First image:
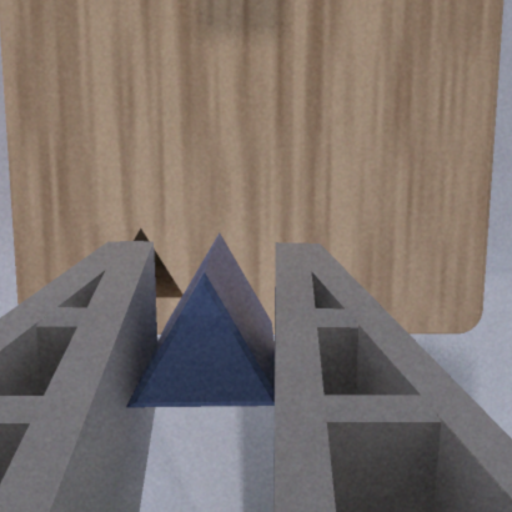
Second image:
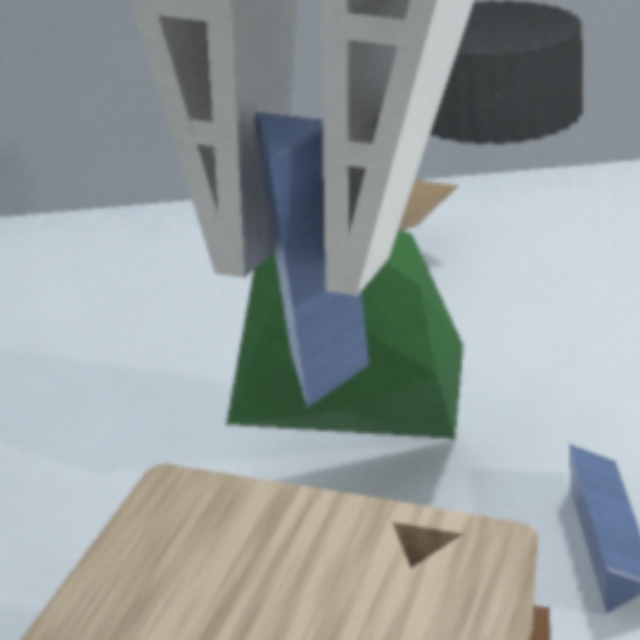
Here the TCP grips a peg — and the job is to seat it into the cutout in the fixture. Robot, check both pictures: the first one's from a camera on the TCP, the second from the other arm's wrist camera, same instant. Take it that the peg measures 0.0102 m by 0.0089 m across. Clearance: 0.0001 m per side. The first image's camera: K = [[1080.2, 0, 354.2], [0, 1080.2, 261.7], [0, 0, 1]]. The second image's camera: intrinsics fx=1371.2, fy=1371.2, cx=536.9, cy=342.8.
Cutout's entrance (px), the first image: (142, 274)
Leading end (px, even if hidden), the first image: (219, 291)
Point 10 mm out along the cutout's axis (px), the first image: (133, 300)
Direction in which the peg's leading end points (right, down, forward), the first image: [-0.10, -0.10, 0.99]
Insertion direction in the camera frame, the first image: [-0.08, -0.29, 0.95]
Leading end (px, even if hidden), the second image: (323, 376)
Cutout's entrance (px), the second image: (422, 541)
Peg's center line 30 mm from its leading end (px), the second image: (295, 181)
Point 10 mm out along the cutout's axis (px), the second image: (423, 484)
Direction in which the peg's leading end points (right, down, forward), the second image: [0.00, 0.74, 0.67]
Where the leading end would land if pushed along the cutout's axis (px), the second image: (328, 564)
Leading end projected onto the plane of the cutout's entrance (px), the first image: (229, 213)
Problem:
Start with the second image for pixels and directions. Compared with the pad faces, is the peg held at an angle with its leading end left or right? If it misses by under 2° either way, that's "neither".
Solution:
neither
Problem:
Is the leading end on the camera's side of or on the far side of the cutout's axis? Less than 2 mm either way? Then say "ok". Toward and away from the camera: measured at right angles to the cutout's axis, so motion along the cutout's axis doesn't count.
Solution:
Camera's side
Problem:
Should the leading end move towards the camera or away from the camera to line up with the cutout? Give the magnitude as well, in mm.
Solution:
Away, 4.5 mm
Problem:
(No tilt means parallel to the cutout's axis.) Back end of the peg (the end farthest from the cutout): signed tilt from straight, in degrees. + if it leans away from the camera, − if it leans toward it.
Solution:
-11°
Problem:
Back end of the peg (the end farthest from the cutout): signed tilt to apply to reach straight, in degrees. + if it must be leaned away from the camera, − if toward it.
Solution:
11°
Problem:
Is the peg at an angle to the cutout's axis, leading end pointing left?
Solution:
No
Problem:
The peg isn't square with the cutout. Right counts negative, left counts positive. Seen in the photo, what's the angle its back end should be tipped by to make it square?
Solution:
-4°
